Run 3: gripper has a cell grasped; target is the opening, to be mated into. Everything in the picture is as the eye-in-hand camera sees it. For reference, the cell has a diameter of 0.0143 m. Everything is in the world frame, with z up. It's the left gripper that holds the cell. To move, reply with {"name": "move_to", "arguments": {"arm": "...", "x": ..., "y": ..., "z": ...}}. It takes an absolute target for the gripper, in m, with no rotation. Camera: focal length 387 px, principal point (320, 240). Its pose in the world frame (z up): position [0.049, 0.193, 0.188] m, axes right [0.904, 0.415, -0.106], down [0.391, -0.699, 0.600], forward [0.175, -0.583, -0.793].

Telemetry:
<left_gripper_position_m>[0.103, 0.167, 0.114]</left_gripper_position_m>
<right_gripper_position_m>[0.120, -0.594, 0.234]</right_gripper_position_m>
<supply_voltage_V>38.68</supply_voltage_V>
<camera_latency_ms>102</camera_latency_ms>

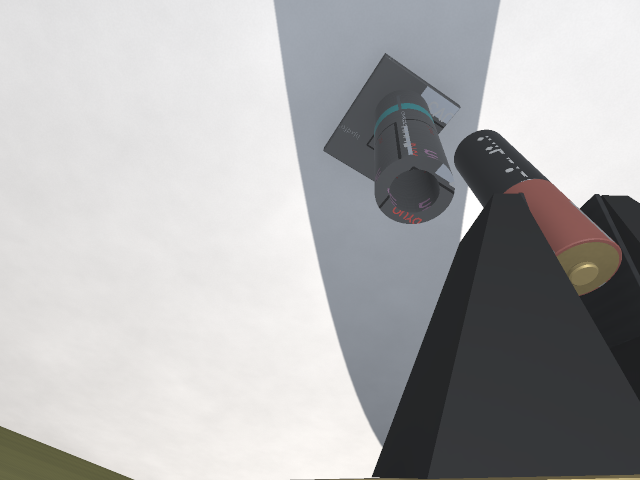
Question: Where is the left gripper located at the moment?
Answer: [0.103, 0.167, 0.114]

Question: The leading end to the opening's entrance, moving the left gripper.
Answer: {"name": "move_to", "arguments": {"arm": "left", "x": 0.097, "y": 0.145, "z": 0.107}}
